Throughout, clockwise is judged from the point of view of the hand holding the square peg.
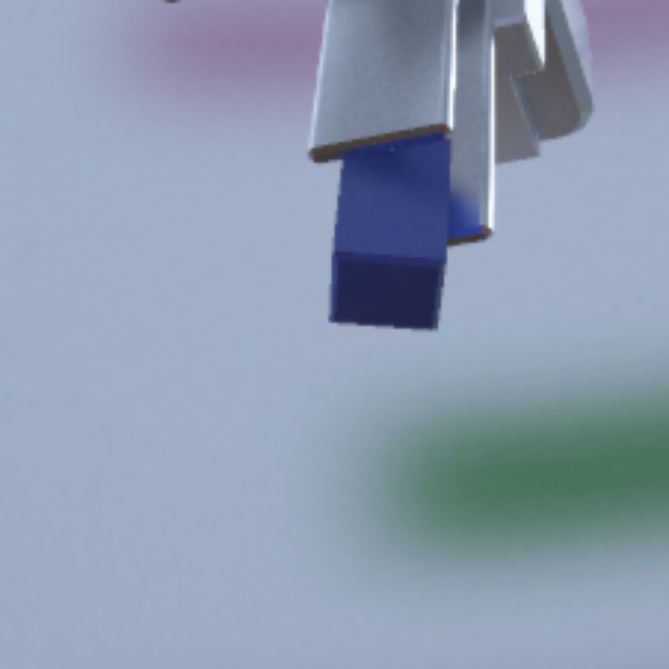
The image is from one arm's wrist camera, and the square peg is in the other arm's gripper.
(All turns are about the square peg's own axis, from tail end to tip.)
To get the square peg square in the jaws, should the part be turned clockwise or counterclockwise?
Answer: Clockwise
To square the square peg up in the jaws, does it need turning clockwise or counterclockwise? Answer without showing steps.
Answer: Clockwise
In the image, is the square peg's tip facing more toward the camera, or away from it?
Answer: Toward
